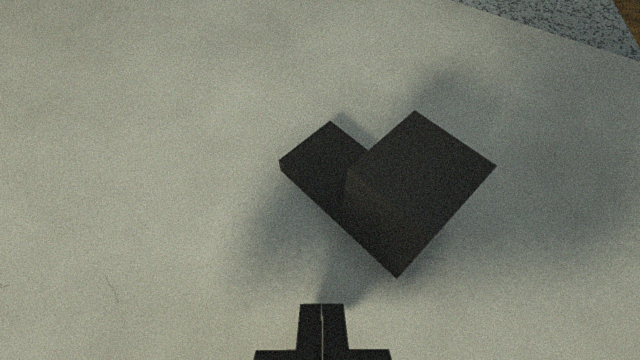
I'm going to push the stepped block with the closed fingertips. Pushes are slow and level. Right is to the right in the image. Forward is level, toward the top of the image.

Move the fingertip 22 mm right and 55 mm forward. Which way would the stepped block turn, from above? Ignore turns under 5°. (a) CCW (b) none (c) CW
c
